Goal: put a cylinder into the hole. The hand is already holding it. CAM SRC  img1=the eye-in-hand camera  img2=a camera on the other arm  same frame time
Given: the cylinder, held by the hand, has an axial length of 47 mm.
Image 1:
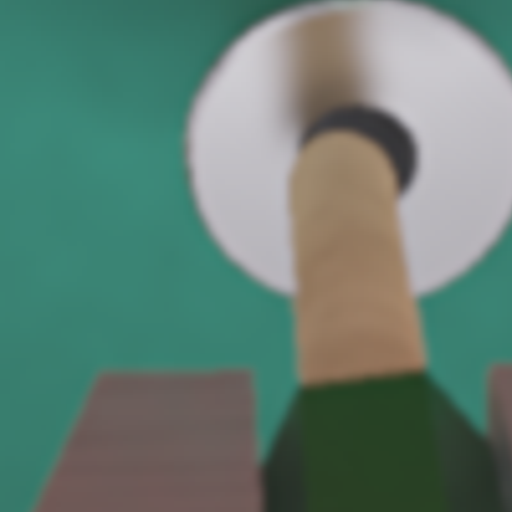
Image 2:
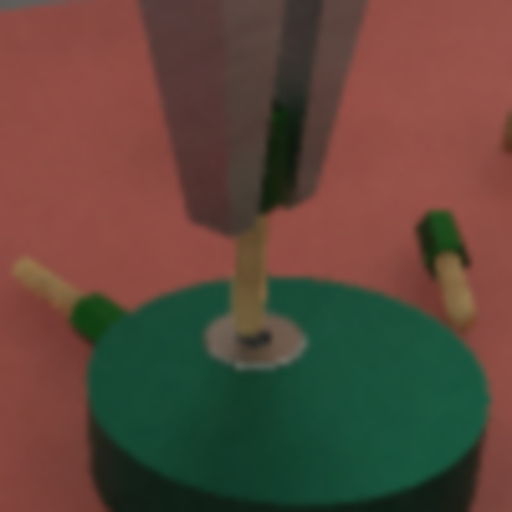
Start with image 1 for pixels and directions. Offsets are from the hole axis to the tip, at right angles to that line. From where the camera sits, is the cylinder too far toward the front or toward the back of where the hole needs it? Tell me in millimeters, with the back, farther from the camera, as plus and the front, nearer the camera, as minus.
-0.7 mm
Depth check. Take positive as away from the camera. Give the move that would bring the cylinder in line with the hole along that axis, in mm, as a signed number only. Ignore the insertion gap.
+0.7
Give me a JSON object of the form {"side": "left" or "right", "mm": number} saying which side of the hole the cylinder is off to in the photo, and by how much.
{"side": "left", "mm": 1.2}
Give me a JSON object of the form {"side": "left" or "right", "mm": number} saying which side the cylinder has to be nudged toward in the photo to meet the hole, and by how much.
{"side": "right", "mm": 1.2}
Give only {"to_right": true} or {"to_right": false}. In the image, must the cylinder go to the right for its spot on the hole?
{"to_right": true}
